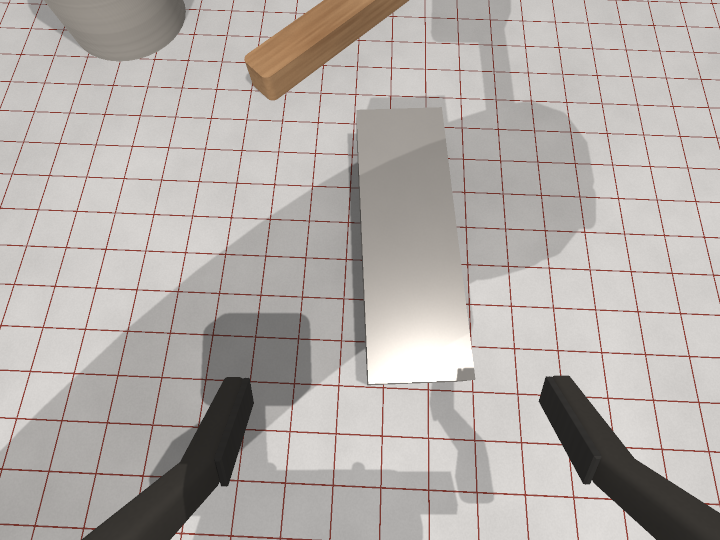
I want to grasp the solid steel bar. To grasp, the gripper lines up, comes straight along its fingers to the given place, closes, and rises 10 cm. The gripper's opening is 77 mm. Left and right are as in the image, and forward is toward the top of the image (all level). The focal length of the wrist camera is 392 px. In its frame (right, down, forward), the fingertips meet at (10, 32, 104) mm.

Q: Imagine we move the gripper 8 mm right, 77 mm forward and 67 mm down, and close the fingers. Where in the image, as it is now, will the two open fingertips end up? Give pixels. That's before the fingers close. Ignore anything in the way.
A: (317, 226) and (474, 225)

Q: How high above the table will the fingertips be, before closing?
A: 9 mm

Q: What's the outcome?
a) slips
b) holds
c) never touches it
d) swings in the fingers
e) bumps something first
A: b
